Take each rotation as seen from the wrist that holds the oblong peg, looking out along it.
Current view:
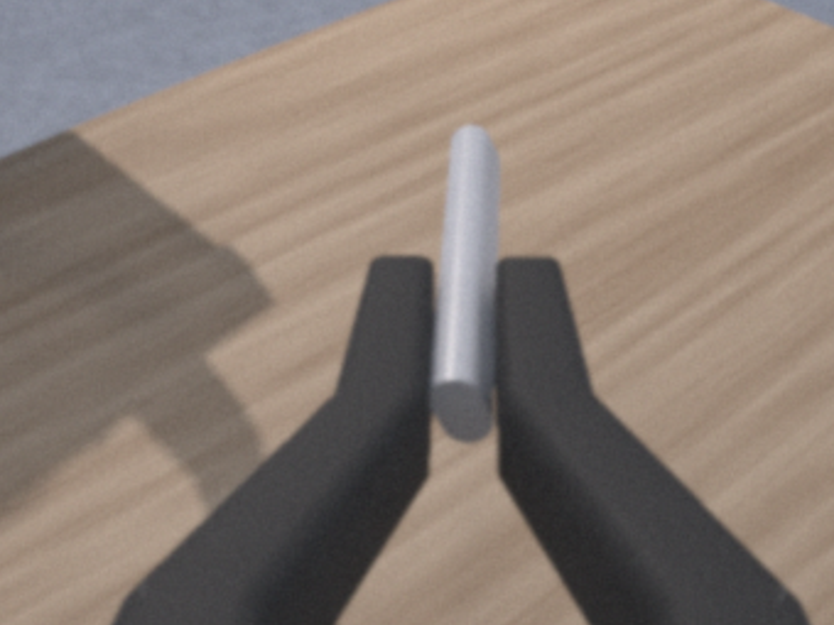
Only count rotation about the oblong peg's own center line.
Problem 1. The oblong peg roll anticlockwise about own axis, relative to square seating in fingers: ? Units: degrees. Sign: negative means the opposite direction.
+24
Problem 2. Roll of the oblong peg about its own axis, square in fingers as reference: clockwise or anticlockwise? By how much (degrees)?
anticlockwise, 24 deg
